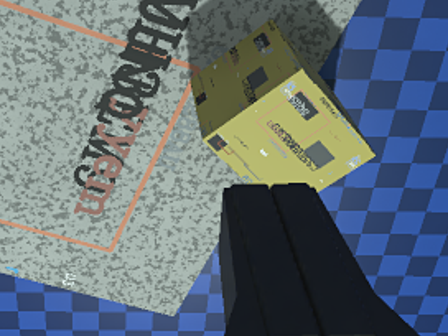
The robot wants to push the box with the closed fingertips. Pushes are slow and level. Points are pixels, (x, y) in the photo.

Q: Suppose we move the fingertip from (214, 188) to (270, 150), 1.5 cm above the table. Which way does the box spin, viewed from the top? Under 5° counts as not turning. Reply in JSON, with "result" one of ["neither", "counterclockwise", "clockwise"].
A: {"result": "counterclockwise"}

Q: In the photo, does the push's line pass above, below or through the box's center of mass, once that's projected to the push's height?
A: Below it

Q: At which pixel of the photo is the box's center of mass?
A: (275, 114)

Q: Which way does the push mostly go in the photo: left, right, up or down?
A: right
